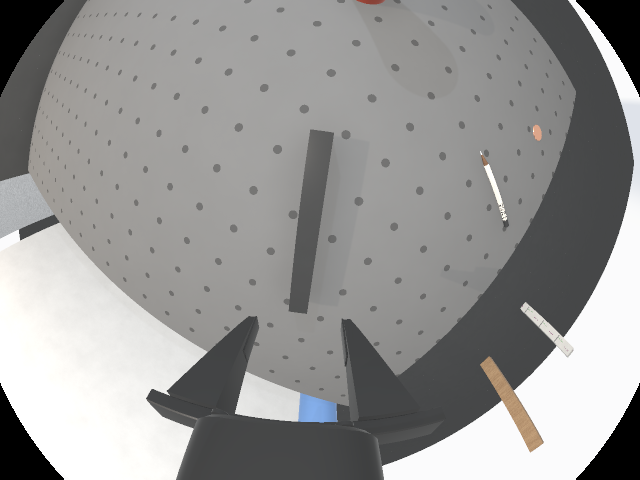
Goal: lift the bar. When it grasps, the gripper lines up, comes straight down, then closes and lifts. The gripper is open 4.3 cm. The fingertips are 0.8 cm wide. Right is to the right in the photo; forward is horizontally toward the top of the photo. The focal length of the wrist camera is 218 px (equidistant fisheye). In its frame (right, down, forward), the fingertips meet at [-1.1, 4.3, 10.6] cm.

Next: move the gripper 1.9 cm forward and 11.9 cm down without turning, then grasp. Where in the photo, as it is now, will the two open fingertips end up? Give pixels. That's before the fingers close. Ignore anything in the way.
[286, 225] and [330, 225]

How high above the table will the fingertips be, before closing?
0.9 cm

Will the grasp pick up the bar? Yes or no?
Yes
